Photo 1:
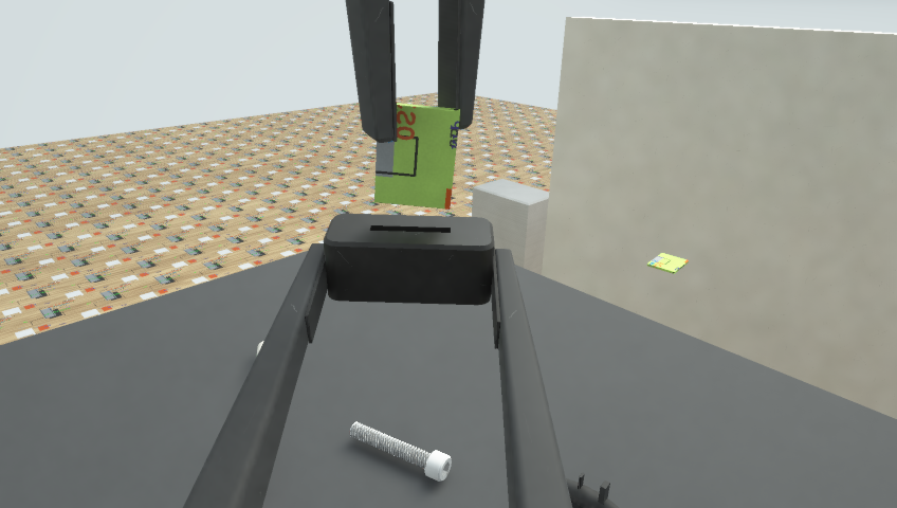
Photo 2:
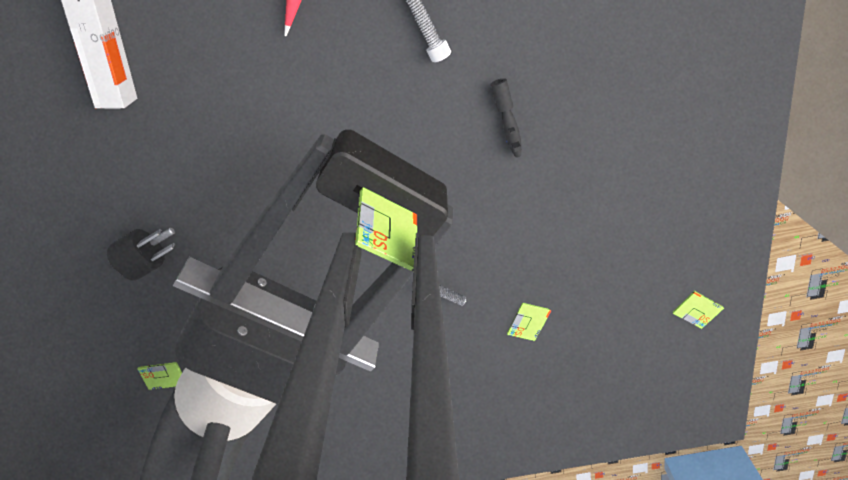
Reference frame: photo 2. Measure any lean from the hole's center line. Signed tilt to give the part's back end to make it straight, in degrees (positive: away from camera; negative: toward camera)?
-2.7°
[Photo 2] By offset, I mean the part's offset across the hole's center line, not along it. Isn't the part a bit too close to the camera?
Yes
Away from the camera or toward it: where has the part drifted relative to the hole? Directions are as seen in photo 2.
Toward it
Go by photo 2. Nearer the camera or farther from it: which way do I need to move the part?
Farther from it.
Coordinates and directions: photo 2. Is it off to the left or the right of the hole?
right
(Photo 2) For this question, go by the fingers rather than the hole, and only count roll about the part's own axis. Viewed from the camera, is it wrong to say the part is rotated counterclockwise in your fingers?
Yes
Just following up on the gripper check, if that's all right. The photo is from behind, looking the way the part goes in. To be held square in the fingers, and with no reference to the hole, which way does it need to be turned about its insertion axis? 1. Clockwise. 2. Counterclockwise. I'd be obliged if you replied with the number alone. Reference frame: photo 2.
2
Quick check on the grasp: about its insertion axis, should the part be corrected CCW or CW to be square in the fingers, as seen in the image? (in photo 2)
CCW
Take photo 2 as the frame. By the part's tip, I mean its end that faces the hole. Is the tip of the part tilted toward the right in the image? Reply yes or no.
no
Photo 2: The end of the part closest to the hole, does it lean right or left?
It leans left.
